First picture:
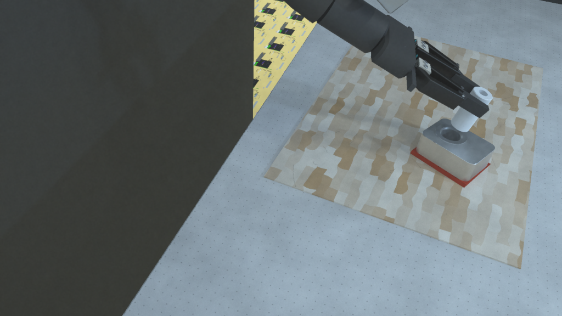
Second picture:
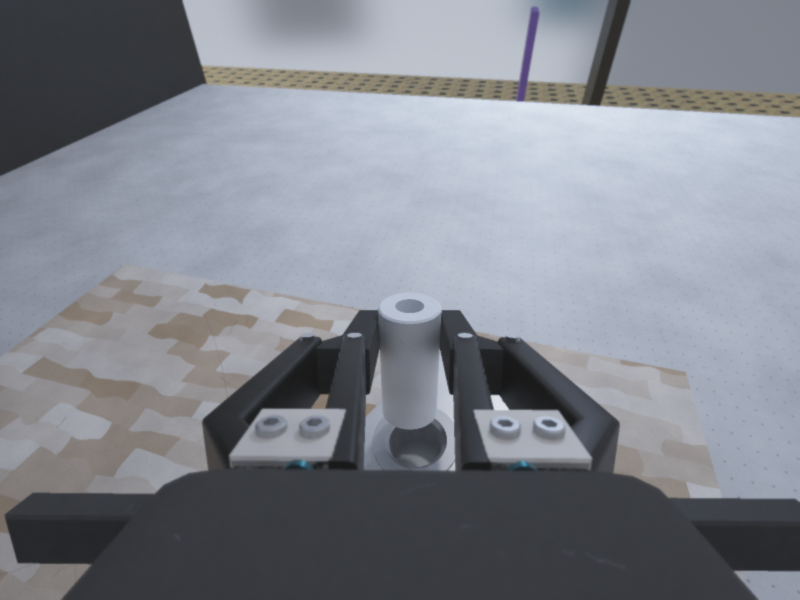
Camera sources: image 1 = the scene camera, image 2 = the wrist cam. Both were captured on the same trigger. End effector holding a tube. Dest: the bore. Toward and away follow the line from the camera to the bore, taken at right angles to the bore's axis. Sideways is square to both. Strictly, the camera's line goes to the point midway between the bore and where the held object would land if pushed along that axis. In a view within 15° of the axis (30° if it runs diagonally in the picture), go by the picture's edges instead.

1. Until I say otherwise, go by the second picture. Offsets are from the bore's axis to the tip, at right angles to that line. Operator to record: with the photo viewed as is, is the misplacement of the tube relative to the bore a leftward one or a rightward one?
Leftward
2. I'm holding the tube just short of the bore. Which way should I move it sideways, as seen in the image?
Right.
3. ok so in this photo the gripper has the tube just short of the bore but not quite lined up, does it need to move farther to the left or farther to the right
farther to the right
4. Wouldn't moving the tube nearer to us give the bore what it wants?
Yes
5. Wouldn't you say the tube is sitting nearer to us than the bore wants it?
No
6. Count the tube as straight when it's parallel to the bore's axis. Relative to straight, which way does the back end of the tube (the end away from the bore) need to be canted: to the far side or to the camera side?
Camera side
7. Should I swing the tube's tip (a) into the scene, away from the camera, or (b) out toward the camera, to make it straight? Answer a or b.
a
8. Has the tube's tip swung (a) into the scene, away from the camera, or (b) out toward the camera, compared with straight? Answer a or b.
b
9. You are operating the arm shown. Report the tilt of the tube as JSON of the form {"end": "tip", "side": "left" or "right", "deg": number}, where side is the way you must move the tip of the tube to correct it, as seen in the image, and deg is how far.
{"end": "tip", "side": "right", "deg": 4}
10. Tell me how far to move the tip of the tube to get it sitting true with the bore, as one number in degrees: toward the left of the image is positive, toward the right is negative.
-4°
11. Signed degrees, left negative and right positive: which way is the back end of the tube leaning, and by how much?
+4°
